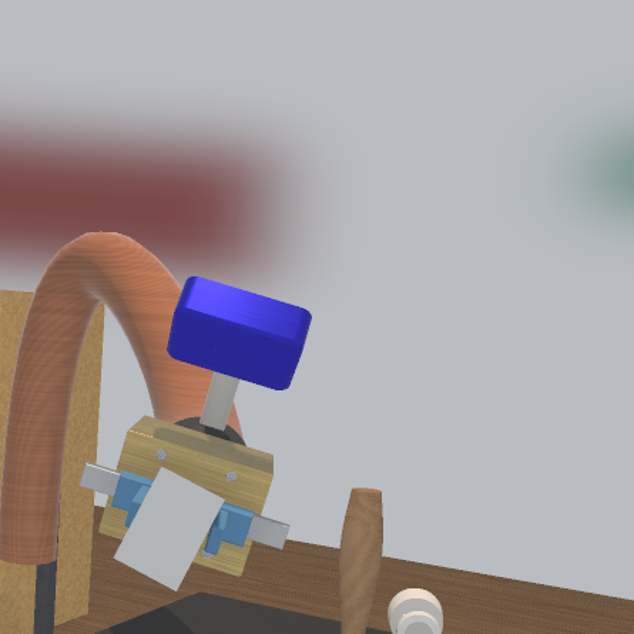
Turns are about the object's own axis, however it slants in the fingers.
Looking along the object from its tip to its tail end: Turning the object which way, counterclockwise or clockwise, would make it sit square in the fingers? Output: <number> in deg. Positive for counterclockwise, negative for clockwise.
10
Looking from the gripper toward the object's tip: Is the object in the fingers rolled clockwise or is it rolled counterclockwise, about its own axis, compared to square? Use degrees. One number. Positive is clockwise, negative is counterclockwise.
-10
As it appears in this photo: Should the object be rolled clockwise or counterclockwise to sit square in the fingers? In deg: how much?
counterclockwise, 10°
